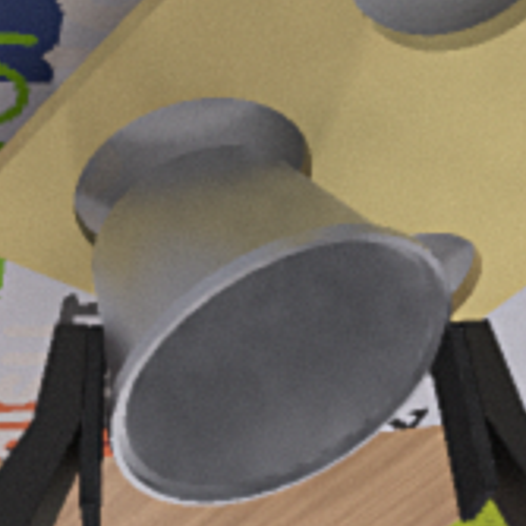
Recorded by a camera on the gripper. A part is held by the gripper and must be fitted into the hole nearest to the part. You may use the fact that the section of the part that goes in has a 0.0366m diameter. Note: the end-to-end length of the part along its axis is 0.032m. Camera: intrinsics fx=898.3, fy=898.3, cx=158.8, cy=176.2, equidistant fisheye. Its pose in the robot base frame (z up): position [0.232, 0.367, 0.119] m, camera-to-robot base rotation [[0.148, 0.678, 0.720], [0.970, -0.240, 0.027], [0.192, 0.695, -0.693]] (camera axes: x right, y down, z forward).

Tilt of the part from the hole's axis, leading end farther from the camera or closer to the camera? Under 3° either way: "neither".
Farther

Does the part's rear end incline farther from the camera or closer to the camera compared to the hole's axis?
Closer

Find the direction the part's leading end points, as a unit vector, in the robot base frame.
[0.12, -0.18, -0.97]

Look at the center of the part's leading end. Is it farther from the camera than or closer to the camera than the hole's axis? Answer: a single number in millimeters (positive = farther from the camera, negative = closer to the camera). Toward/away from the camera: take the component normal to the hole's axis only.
5.7

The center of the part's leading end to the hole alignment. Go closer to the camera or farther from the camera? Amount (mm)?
5.7 mm closer

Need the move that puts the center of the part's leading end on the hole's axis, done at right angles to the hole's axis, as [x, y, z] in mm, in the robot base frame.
[-5.8, 0.9, 0.0]

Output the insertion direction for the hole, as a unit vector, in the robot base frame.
[0.00, 0.00, -1.00]
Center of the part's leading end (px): (202, 243)
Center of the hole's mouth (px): (195, 192)
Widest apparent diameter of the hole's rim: 244 px
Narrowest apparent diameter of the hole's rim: 165 px
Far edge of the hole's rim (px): (216, 264)
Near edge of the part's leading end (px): (173, 158)
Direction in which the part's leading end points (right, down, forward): [-0.35, -0.55, 0.76]
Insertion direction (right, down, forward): [-0.19, -0.69, 0.69]
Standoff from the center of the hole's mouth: 5.7 mm
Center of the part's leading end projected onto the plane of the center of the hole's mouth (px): (194, 217)
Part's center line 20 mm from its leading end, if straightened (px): (232, 346)
